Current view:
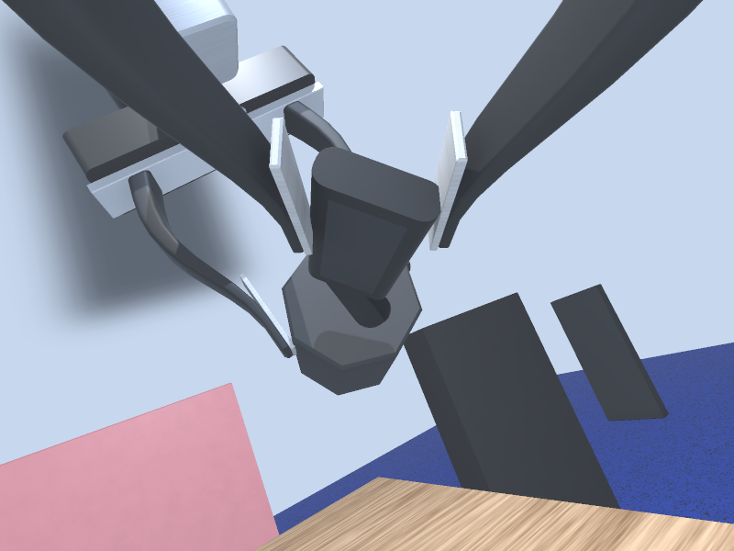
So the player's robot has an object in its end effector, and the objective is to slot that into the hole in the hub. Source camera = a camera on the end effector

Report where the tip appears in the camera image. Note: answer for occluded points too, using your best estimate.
(349, 275)
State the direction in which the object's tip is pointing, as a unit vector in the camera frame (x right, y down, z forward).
[-0.15, 0.34, 0.93]
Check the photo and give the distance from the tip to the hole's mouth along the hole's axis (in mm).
19.1
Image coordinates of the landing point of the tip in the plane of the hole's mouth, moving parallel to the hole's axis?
(347, 294)
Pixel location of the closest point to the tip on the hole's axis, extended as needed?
(358, 270)
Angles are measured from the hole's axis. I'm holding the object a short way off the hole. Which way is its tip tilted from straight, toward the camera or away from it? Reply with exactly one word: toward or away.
away
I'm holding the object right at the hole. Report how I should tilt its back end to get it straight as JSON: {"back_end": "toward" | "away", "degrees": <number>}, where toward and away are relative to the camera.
{"back_end": "away", "degrees": 5}
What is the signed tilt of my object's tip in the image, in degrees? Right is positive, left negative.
-4°
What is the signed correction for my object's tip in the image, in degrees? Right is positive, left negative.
4°
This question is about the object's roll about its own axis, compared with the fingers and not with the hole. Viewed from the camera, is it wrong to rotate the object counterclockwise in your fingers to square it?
No
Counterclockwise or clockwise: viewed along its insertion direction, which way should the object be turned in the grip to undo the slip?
It should be turned counterclockwise in the grip.
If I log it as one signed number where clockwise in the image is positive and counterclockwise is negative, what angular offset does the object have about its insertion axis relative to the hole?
-35°
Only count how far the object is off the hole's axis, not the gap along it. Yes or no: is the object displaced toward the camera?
Yes
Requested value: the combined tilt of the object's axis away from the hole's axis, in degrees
6
